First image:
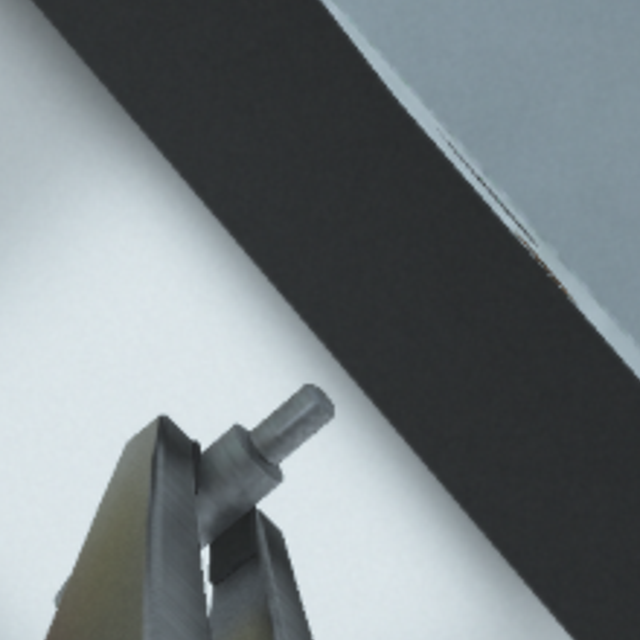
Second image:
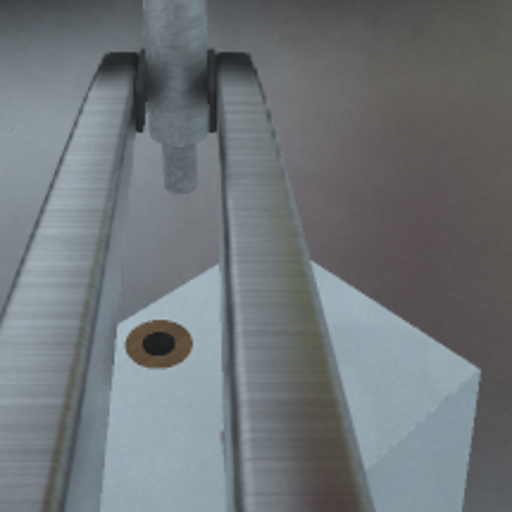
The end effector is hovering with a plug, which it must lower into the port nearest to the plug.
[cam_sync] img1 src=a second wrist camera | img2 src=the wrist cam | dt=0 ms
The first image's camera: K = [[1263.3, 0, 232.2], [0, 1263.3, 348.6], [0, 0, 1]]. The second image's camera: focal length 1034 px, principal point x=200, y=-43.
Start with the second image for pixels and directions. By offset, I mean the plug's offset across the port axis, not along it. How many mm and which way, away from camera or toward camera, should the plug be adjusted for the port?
2.1 mm toward the camera.

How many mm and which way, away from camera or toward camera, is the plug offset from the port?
2.1 mm away from the camera.
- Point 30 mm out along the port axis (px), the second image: x=156, y=198

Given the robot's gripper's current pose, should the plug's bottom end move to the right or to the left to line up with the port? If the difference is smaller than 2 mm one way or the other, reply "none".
Left

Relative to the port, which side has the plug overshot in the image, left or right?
Right
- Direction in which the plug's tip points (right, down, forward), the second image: [0.02, 0.92, 0.38]
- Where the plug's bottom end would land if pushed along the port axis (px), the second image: x=182, y=334
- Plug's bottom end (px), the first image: x=324, y=396
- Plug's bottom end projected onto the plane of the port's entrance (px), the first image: x=519, y=236
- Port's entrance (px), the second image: x=158, y=343

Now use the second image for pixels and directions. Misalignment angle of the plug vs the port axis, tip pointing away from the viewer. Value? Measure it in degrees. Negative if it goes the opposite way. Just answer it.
0
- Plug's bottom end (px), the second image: x=180, y=188
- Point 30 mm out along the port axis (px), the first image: x=349, y=423
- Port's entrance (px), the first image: x=544, y=265
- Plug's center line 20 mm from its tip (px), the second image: x=177, y=80
